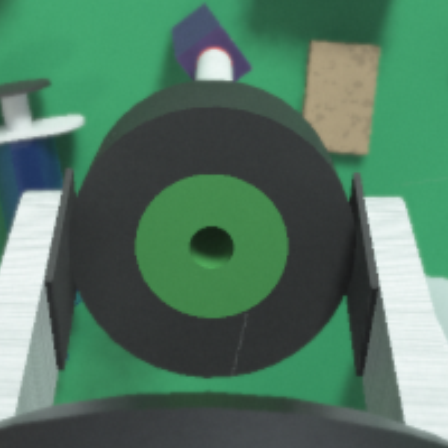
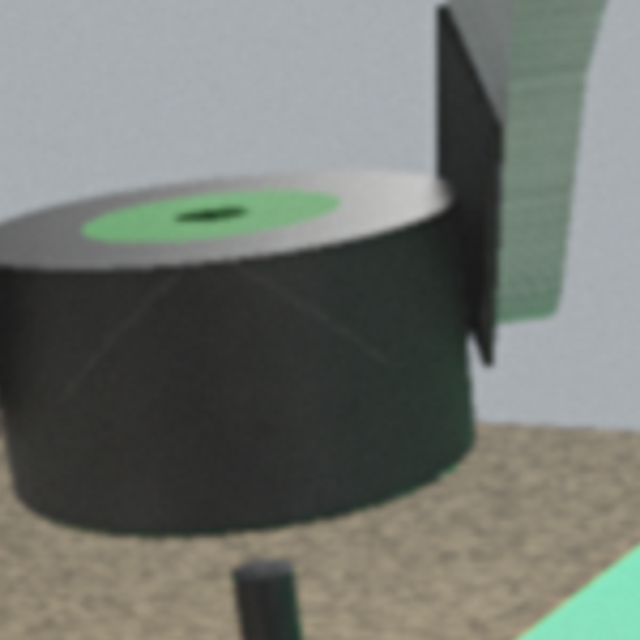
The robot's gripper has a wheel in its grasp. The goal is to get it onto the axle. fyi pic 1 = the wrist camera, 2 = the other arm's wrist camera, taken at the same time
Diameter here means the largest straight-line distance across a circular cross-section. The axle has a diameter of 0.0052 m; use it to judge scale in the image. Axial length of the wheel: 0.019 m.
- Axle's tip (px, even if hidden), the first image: [212, 193]
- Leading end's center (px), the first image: [212, 201]
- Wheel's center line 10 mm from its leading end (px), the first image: [211, 224]
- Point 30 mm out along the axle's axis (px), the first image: [211, 265]
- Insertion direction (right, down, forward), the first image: [0.03, -0.25, 0.97]
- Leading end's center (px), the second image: [247, 466]
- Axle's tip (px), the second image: [262, 569]
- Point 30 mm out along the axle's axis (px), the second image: [207, 172]
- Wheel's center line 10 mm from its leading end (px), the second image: [229, 336]
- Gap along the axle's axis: 8.0 mm
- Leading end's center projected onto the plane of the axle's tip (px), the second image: [260, 564]
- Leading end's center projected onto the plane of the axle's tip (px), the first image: [212, 185]

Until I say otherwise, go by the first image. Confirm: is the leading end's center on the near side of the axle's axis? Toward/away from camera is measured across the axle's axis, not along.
Yes

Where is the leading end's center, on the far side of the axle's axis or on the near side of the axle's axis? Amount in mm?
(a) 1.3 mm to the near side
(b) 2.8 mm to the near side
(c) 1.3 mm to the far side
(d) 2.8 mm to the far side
a

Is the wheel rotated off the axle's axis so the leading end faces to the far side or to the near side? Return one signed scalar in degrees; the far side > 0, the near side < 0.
0

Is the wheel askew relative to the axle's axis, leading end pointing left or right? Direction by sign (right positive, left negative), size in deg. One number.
0
